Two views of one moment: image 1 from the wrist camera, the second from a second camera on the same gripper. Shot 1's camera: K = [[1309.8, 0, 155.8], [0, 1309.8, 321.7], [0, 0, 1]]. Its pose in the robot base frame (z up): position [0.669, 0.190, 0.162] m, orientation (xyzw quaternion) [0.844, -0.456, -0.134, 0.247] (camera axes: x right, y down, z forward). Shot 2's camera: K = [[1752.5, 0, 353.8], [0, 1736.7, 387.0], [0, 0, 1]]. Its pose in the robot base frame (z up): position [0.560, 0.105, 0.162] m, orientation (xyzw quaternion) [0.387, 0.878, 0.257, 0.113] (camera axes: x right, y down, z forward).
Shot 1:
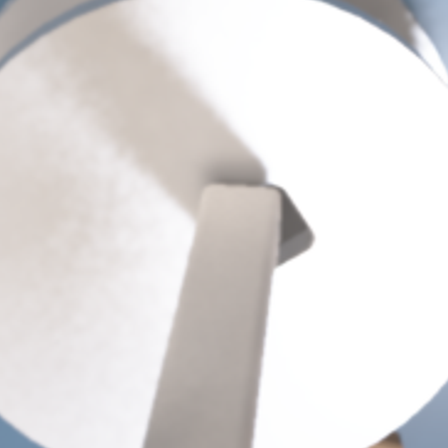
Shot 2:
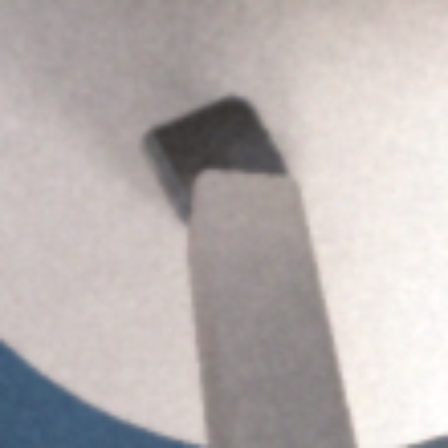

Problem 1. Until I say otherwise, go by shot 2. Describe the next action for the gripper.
Tilt the gripped peg's rear end 8 degrees left, pivoting on its tip. Roll it 33 degrees counterclockwise, as seen from its rear end. Shift the gripped peg 2.7 mm left and 3.2 mm to the near side. Then push it straight in.
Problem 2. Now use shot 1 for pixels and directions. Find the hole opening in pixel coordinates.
[262, 232]
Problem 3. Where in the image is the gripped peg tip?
[240, 221]
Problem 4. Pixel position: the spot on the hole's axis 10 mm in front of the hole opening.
[268, 276]
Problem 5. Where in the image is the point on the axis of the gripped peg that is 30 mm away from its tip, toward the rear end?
[215, 366]
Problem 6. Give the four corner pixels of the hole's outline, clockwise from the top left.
[205, 222], [276, 181], [318, 242], [248, 281]
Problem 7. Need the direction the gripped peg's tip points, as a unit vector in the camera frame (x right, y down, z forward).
[0.14, -0.52, 0.84]
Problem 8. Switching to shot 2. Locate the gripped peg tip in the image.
[242, 219]
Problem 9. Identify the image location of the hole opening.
[216, 164]
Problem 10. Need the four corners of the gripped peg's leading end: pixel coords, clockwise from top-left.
[196, 168], [302, 177], [287, 267], [184, 260]
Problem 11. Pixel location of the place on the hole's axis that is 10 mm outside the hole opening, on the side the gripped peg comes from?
[208, 218]
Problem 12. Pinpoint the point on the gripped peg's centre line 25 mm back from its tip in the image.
[270, 388]
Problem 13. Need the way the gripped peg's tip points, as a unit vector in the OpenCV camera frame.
[-0.13, -0.57, 0.81]
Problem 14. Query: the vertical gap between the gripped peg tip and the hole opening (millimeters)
3.2 mm
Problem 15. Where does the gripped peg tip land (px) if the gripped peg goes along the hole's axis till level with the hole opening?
[244, 202]
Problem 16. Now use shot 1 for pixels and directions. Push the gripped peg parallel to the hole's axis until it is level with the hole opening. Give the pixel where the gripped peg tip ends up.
[239, 208]
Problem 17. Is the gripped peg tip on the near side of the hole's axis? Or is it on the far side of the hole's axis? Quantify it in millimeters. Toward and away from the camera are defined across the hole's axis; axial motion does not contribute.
near side, 3.5 mm
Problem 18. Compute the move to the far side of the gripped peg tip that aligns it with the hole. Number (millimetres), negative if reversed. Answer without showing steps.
3.5
